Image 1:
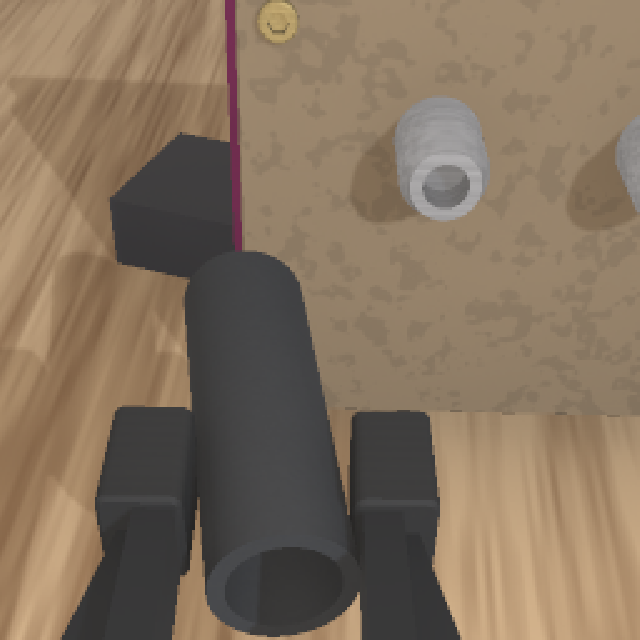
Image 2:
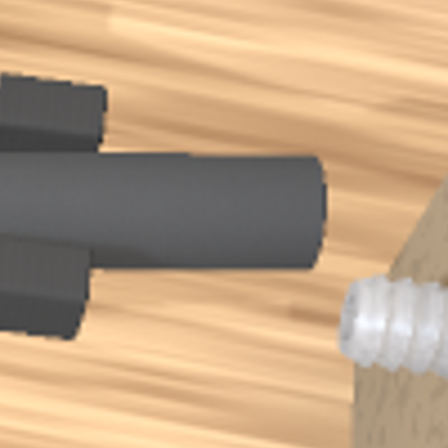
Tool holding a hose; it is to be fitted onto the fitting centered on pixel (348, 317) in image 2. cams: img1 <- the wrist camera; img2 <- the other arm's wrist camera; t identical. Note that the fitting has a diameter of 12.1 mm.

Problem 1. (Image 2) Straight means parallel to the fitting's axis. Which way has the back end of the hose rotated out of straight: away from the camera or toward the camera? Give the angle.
Toward the camera, 3°
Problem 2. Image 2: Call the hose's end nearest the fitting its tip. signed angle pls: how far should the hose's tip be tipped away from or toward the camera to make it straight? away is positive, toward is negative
-3°
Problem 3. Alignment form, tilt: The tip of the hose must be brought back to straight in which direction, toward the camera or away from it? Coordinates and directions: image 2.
The tip must be brought back 3° toward the camera.
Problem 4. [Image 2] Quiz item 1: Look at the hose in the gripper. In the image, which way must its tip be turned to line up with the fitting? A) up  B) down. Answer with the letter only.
B
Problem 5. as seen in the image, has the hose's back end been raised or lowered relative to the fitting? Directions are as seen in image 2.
it's been lowered.
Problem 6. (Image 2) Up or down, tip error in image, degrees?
Up 7°
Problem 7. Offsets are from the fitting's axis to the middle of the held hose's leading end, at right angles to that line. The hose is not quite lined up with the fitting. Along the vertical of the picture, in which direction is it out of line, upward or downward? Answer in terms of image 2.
Upward
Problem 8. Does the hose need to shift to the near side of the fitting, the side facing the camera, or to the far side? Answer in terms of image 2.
near
